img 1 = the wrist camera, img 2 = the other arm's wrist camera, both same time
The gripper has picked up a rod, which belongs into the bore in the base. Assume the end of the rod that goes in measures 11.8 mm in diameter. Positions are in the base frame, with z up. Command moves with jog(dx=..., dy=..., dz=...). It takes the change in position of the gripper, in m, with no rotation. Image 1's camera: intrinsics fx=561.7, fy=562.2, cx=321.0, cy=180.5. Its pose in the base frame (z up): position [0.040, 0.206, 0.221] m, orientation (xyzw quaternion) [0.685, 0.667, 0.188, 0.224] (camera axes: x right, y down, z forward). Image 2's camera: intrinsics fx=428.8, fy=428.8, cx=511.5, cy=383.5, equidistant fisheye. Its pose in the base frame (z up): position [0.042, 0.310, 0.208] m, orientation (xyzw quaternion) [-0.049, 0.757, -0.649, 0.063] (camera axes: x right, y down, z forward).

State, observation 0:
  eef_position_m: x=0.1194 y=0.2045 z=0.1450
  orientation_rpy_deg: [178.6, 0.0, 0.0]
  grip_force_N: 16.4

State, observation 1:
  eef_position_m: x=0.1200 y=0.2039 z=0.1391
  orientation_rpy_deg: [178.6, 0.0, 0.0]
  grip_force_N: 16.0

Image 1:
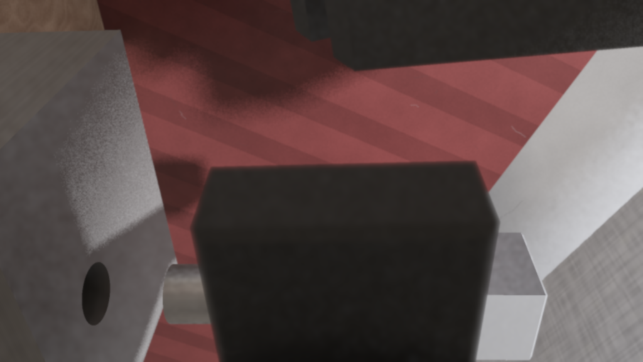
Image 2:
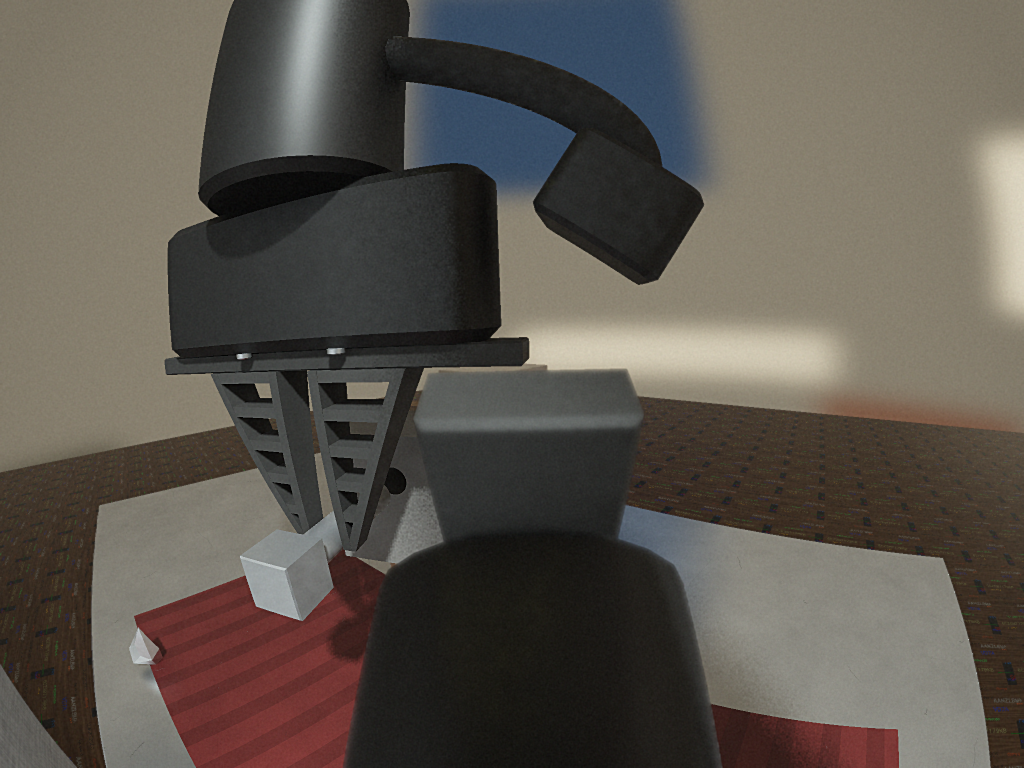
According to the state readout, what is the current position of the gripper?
x=0.1200 y=0.2039 z=0.1391

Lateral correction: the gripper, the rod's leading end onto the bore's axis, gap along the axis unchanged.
jog(dx=0.0000, dy=0.0000, dz=0.0000)

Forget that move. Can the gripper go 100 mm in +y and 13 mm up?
jog(dx=0.0000, dy=0.1000, dz=0.0130)

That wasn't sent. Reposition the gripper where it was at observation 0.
jog(dx=-0.0006, dy=0.0006, dz=0.0059)
